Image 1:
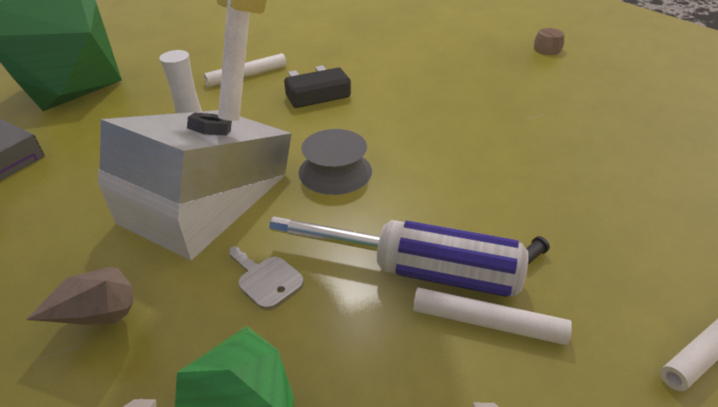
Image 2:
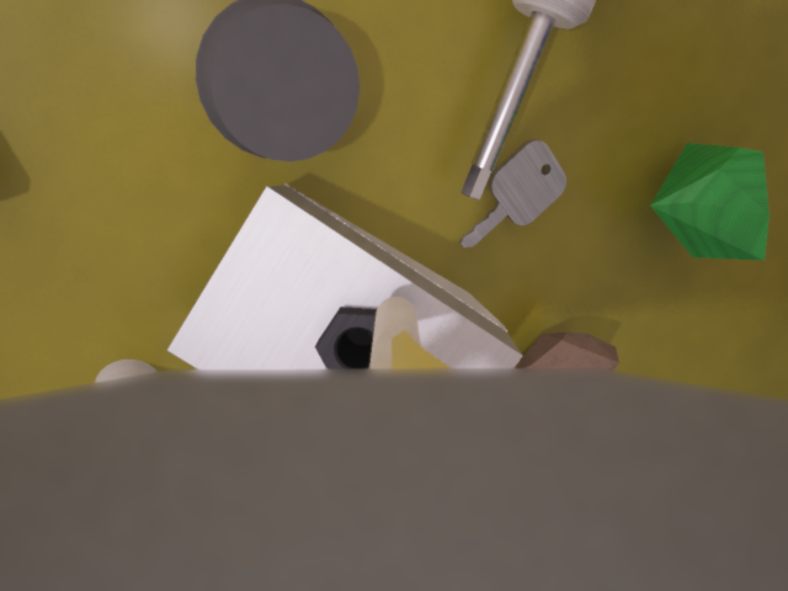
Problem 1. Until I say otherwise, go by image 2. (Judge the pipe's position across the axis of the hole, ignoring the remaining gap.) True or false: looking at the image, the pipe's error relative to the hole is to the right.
True
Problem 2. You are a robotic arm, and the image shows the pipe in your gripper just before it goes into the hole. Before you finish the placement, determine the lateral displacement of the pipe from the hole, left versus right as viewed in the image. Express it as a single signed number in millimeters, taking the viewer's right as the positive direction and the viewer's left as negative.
+8.7 mm
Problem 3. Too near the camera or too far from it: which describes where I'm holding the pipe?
Too near the camera.
